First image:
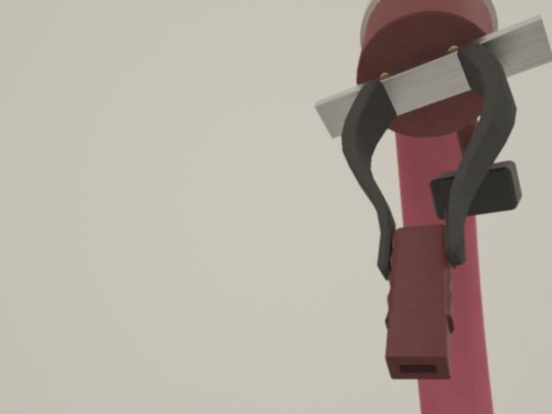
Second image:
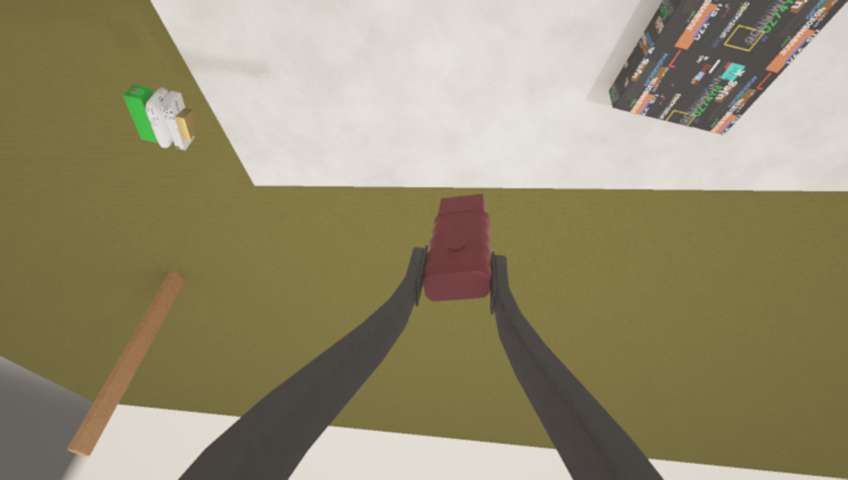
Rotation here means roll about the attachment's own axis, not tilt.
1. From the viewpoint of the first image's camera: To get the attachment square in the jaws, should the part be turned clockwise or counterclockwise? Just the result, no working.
Counterclockwise
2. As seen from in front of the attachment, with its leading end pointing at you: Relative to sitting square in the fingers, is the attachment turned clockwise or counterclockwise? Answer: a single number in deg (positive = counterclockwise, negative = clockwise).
-12
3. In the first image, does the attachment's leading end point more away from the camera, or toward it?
Toward
